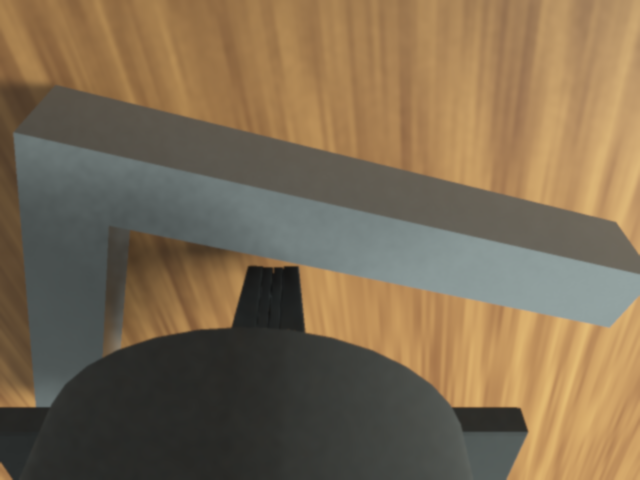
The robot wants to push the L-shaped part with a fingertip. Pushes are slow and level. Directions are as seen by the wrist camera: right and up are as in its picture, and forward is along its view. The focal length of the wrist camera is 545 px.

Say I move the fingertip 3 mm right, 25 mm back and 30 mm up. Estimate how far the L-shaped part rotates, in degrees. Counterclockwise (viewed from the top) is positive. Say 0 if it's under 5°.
13
